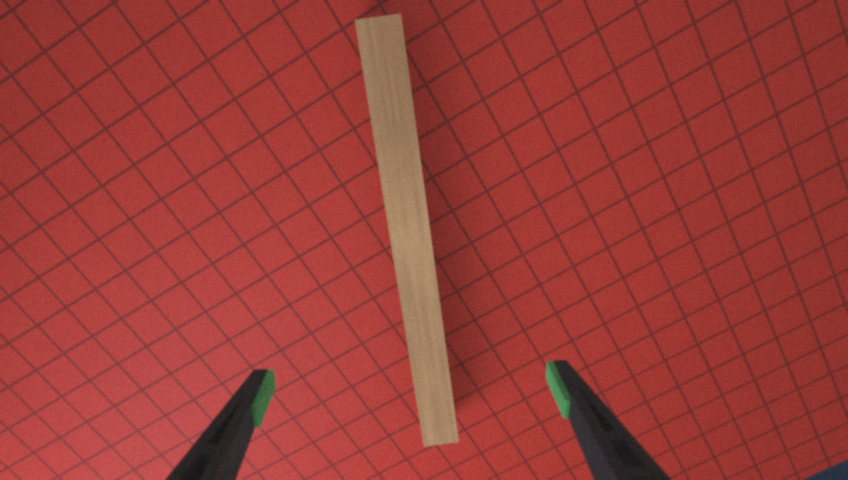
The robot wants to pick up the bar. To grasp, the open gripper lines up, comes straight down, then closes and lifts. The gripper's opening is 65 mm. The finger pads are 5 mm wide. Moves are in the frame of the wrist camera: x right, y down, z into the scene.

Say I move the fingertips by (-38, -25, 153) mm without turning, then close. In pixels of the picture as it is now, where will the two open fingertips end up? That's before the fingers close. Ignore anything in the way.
(283, 255) and (407, 252)

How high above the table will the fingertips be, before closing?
9 mm

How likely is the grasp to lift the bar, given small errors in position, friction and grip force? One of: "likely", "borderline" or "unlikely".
unlikely
